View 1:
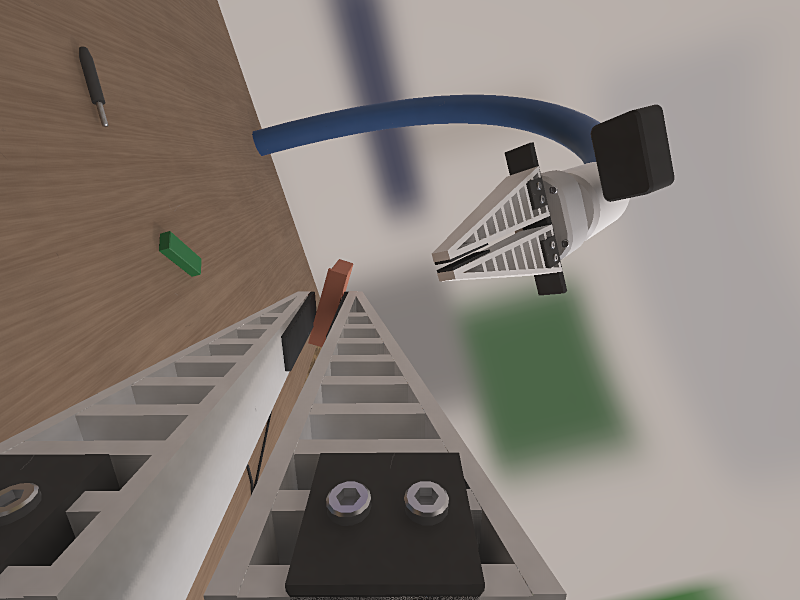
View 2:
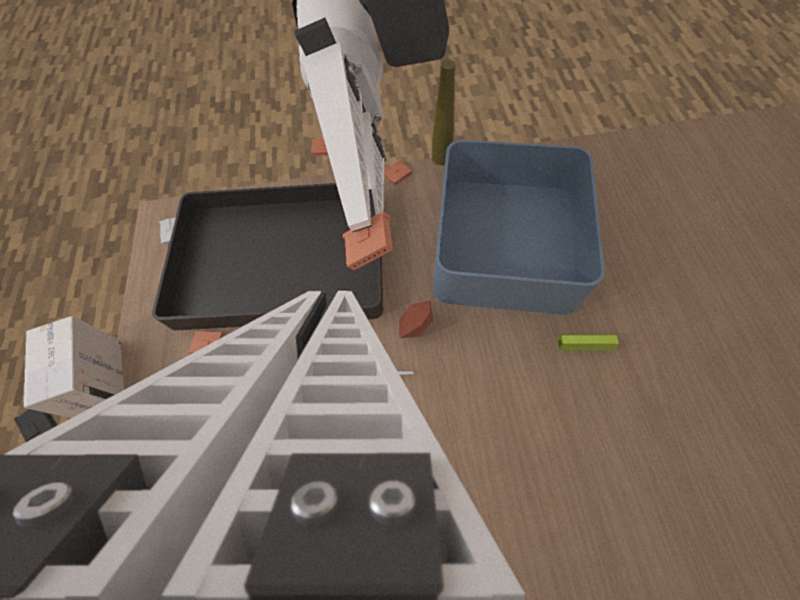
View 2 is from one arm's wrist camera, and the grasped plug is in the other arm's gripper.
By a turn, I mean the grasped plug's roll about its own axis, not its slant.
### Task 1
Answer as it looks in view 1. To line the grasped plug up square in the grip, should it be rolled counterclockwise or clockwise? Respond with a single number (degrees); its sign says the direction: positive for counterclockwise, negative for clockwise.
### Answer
+18.2
